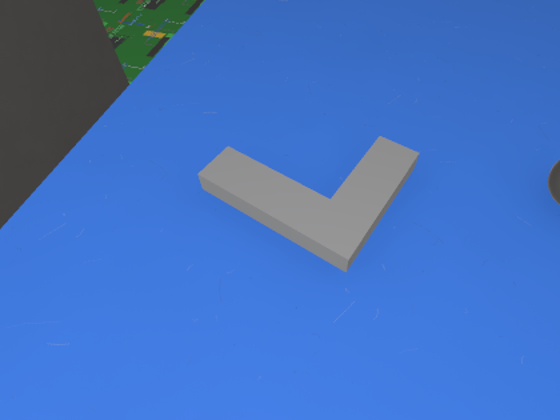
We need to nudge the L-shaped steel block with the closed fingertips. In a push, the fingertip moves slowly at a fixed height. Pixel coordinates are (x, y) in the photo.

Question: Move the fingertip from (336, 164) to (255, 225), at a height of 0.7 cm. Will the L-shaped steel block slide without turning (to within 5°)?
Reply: No.
